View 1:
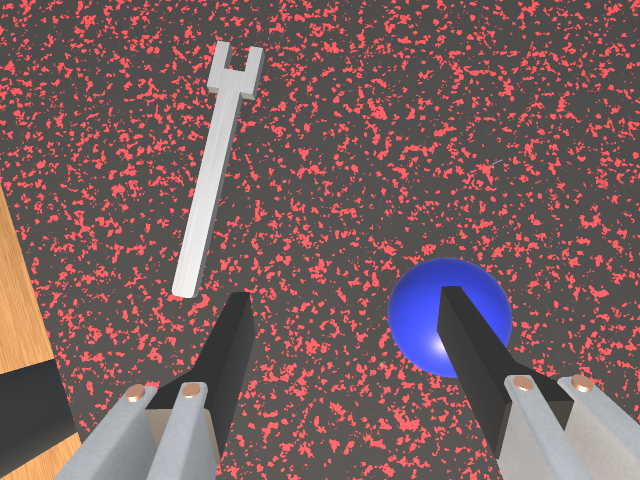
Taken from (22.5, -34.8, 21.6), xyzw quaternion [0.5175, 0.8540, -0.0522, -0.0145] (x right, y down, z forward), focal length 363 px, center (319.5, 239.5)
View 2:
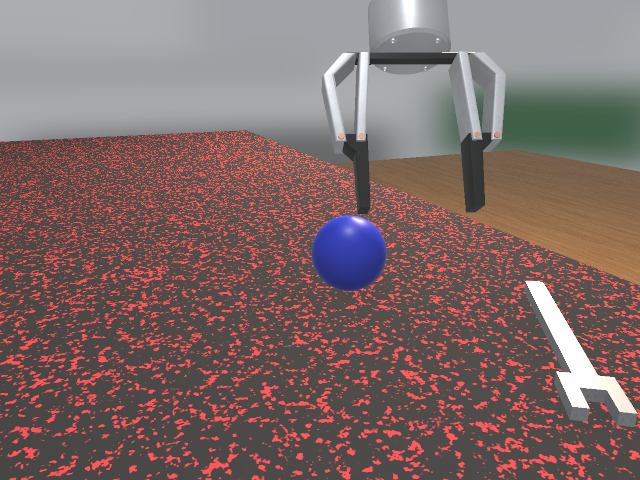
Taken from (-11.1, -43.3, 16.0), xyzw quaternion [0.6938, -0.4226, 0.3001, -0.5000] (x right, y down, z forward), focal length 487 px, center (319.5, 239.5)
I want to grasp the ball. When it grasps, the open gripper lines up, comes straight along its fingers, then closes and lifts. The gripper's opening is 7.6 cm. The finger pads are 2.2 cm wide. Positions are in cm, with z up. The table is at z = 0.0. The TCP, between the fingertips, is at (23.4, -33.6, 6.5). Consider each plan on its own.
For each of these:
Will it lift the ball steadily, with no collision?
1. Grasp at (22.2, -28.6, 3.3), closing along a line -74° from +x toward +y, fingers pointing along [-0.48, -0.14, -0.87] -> Yes.
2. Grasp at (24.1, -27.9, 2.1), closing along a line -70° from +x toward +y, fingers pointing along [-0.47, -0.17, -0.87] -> No.
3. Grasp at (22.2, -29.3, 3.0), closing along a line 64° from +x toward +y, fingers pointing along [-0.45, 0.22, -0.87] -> Yes.
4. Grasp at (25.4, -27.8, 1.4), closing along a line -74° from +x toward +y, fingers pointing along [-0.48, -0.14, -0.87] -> No.
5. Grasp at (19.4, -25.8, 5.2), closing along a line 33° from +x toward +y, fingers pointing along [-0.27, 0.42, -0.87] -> No.
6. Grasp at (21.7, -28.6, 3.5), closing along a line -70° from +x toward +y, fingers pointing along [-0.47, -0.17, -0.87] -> Yes.
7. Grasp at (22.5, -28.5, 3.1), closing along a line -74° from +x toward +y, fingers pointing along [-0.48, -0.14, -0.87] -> Yes.
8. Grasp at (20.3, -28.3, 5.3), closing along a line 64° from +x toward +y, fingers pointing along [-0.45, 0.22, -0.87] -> No.
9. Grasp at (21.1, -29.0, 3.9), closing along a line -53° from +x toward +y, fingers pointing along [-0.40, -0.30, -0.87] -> Yes.
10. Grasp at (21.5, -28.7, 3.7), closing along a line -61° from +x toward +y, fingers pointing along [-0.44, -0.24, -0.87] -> Yes.
